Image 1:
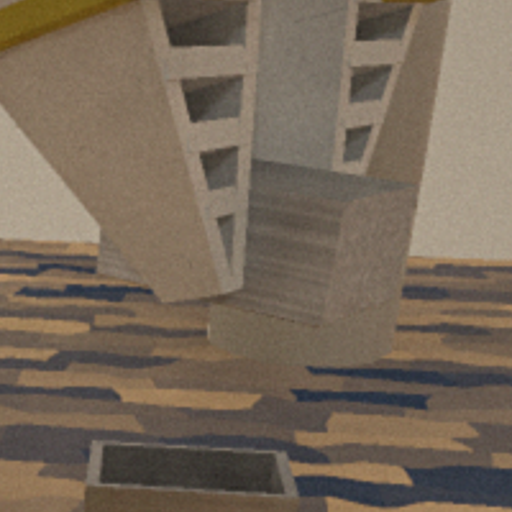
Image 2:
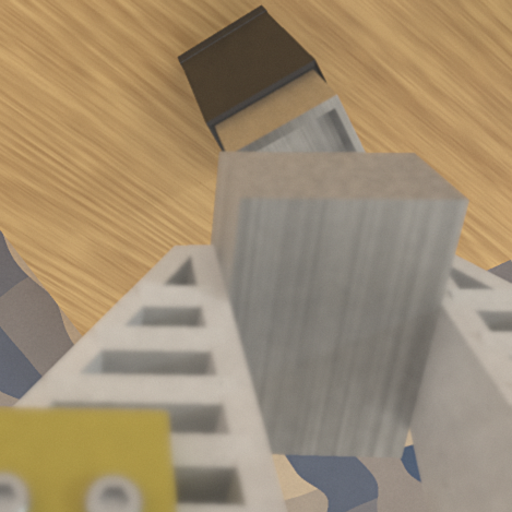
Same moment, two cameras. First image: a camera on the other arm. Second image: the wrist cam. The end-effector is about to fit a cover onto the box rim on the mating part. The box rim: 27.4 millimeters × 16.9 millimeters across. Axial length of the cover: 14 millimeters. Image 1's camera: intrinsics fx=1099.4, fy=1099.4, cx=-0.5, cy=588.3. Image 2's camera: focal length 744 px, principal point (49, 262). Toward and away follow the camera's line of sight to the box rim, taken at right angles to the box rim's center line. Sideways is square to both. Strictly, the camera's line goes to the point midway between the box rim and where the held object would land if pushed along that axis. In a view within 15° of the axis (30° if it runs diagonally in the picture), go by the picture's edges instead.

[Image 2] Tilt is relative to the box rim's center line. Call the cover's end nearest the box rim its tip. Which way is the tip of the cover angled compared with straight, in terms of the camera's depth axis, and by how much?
Away from the camera, 3°

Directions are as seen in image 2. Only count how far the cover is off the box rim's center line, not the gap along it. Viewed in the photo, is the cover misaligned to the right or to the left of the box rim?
Left

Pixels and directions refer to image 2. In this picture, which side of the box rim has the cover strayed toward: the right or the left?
It has strayed toward the left.

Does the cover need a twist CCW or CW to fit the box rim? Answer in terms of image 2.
It needs a 33° twist CCW.

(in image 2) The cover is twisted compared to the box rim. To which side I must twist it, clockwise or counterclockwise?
Counterclockwise

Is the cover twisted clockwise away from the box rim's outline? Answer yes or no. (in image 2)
Yes

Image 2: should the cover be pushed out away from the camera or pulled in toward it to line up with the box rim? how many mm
pushed out away from the camera, 5.1 mm
